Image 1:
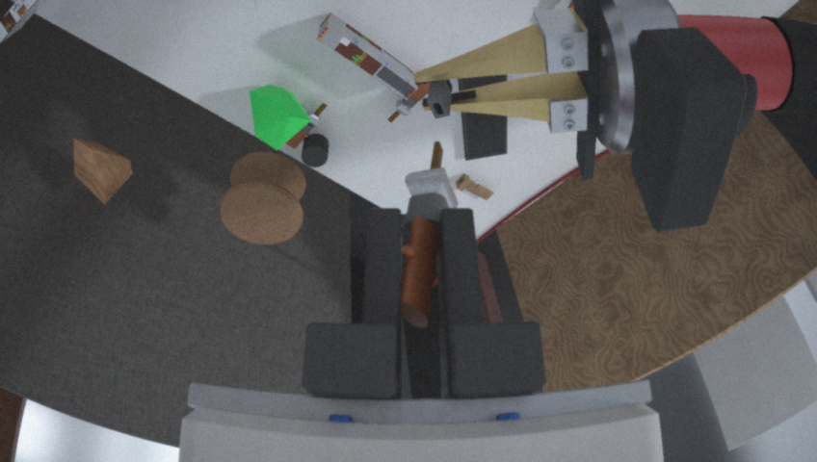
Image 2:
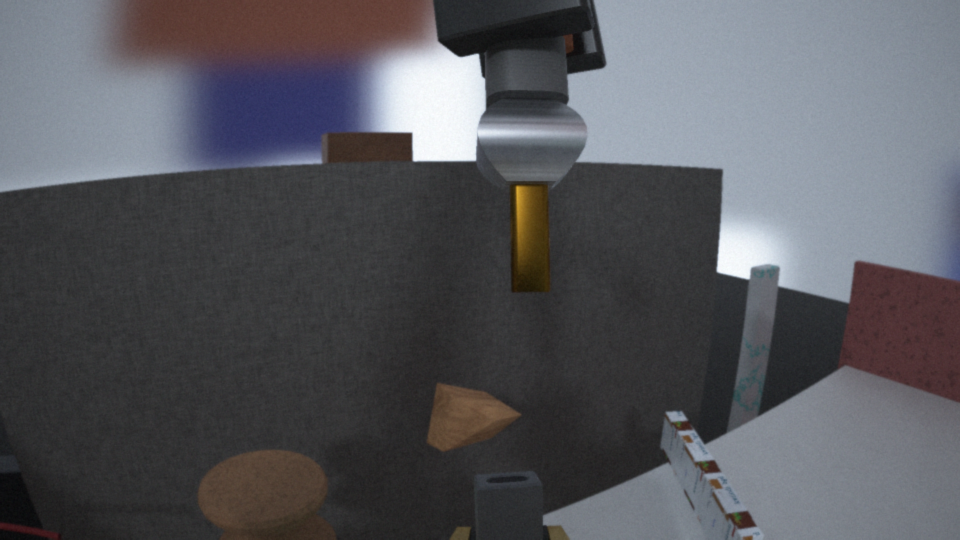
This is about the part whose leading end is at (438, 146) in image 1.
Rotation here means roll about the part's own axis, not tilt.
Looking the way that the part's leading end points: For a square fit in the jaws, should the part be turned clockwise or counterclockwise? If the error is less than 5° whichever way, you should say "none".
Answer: Clockwise
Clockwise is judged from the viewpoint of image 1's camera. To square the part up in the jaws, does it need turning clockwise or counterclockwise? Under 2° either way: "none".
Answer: Clockwise
